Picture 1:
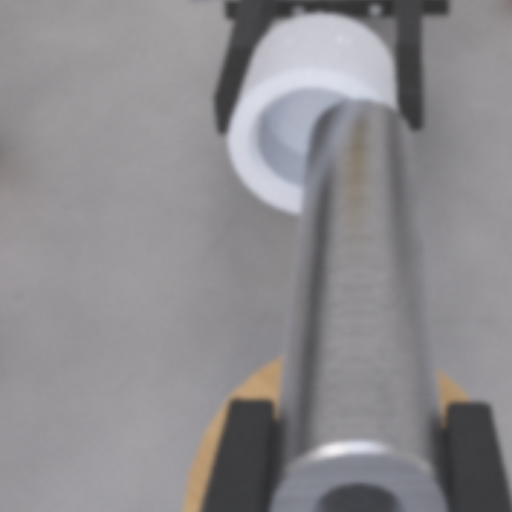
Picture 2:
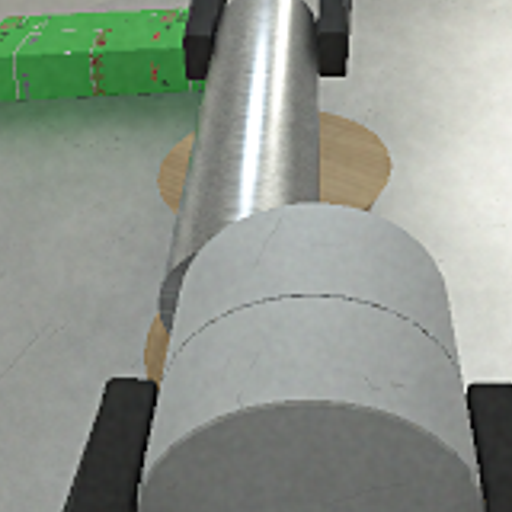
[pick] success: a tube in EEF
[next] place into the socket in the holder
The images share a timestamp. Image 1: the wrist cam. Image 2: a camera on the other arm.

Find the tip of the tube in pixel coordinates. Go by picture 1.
(360, 143)
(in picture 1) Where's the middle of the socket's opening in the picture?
(313, 144)
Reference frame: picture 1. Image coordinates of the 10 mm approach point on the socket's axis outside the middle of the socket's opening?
(311, 166)
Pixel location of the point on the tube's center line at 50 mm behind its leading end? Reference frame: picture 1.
(359, 278)
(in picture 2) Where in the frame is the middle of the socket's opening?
(313, 311)
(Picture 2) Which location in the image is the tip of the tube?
(240, 307)
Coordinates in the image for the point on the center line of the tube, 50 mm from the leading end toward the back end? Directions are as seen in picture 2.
(257, 133)
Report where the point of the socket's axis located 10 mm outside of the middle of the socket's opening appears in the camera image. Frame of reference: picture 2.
(314, 268)
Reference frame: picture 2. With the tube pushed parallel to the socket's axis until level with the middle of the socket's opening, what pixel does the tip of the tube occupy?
(240, 309)
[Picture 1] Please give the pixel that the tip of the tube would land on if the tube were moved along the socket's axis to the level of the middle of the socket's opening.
(360, 142)
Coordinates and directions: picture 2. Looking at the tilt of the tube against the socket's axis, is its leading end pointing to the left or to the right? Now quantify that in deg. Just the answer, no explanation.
Right, 1 deg
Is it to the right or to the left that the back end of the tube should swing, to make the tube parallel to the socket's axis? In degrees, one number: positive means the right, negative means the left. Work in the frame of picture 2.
1
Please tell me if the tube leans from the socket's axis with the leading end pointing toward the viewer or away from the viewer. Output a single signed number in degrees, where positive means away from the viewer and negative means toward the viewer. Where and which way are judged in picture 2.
0
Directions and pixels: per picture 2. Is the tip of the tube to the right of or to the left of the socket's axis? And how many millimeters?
Left, 13.0 mm
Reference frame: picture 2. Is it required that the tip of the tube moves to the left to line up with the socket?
No
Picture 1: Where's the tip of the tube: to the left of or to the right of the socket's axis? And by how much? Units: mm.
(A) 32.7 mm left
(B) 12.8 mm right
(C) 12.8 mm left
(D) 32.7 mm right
B
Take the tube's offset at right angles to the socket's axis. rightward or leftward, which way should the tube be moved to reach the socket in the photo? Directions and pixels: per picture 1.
leftward
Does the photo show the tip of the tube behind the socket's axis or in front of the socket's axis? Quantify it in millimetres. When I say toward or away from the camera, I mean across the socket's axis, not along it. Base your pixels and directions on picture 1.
In front, 1.8 mm
